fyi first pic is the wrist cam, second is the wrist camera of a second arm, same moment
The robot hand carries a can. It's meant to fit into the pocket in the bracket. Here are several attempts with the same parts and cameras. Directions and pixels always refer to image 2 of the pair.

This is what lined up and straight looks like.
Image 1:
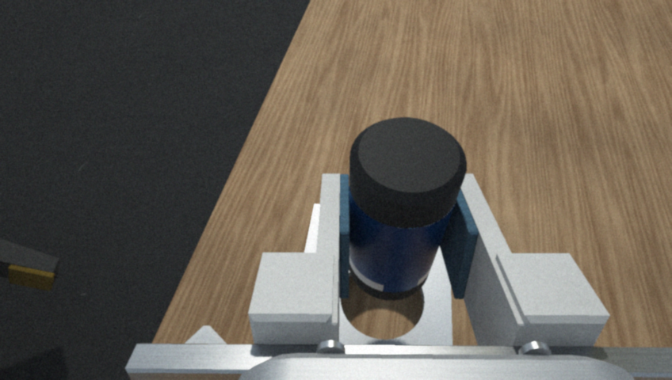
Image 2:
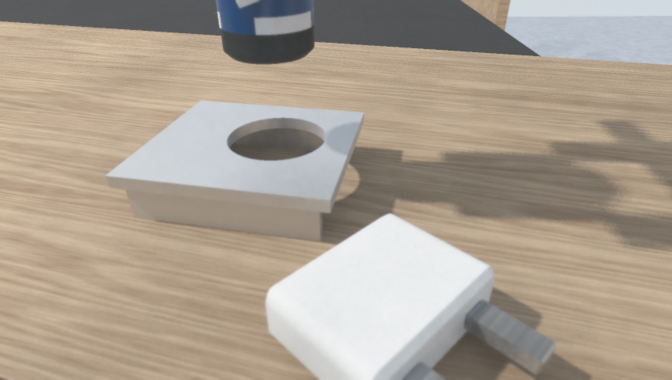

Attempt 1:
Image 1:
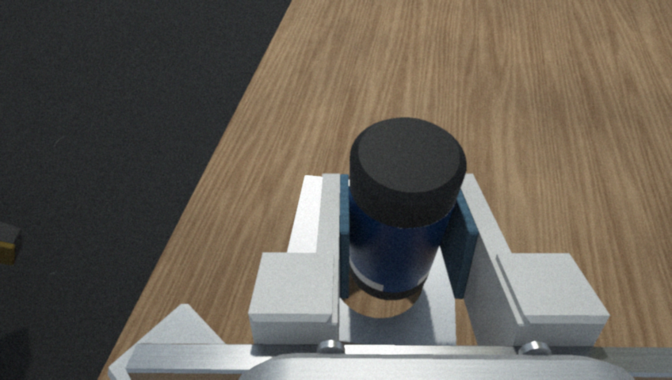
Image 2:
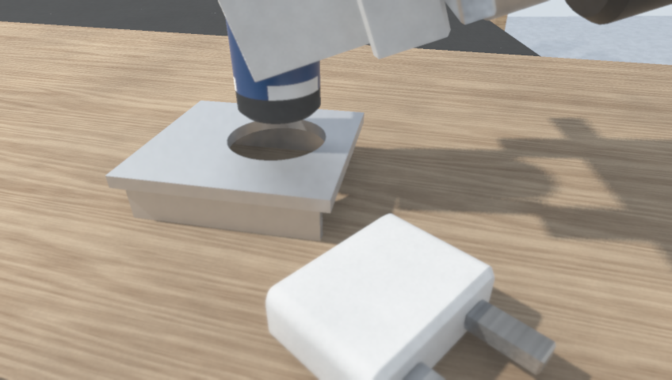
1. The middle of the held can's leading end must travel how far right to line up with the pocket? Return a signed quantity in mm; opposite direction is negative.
-1.7

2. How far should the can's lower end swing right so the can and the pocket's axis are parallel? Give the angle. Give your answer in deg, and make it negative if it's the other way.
0

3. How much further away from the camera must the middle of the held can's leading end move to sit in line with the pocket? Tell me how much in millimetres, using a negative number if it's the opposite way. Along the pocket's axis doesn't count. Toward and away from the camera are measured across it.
-2.5

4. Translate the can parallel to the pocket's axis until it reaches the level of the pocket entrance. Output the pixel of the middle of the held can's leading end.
(281, 133)

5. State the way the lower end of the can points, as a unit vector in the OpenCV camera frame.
[0.00, 0.84, 0.54]

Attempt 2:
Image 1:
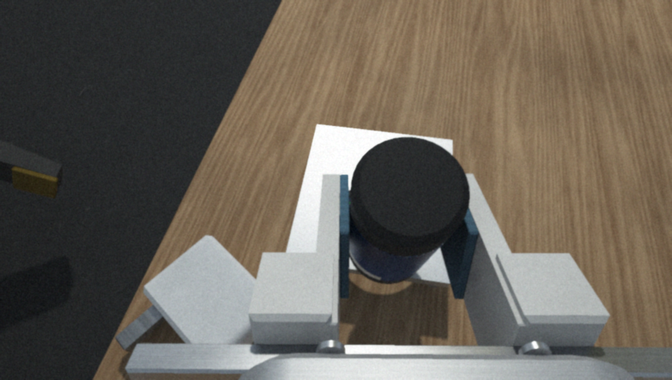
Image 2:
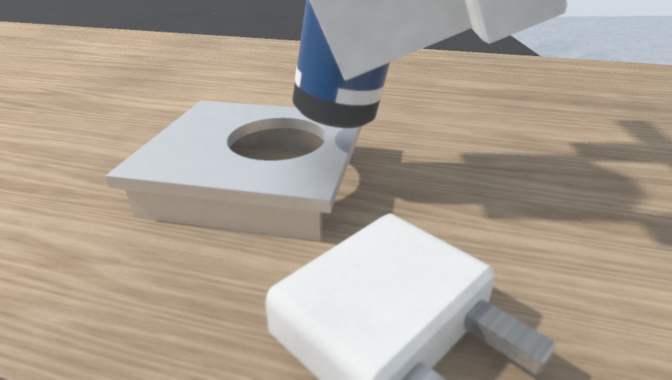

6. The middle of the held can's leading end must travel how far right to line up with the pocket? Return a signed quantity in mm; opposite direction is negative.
-18.9

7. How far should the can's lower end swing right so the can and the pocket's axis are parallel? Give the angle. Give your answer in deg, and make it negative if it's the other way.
11

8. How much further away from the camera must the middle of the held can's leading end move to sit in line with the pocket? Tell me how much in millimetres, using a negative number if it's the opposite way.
3.0

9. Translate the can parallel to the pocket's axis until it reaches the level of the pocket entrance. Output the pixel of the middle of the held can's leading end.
(333, 138)

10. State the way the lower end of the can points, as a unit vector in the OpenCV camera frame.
[-0.19, 0.83, 0.53]

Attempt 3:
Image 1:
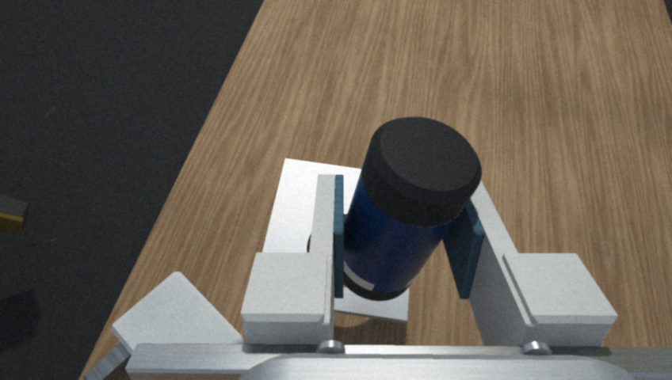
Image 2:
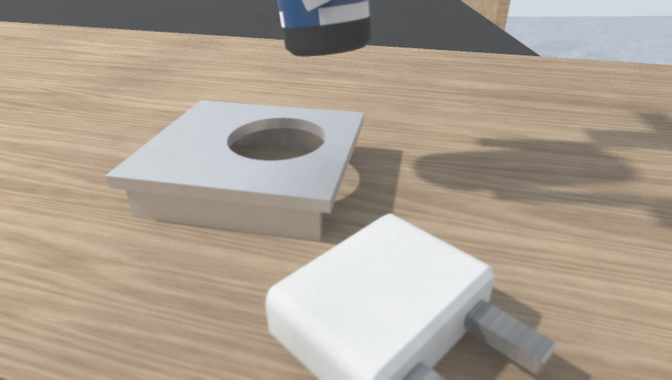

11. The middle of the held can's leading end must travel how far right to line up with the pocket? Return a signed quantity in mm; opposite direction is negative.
-18.3

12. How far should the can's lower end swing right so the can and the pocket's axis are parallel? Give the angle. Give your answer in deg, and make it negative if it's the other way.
-6

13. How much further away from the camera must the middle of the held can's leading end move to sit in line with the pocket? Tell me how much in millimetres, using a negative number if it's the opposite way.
-4.5

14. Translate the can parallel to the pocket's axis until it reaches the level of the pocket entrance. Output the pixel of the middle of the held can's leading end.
(330, 129)

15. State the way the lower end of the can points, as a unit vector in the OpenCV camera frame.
[0.12, 0.90, 0.43]

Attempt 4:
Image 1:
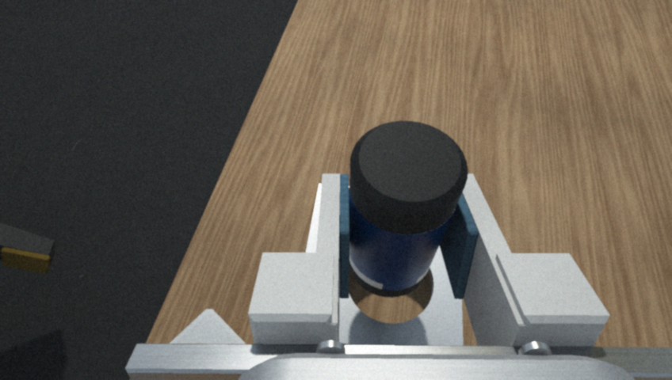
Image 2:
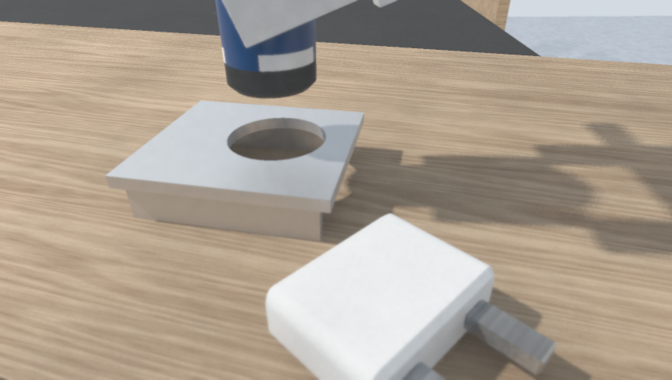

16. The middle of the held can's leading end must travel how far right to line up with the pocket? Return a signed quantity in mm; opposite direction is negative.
-0.1

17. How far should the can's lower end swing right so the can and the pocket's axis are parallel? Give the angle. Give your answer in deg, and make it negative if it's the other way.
0

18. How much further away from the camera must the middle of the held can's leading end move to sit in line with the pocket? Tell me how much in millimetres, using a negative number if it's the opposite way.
2.8

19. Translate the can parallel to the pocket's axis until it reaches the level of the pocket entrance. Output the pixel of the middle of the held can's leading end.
(277, 140)

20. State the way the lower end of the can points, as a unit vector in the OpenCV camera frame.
[0.00, 0.84, 0.54]
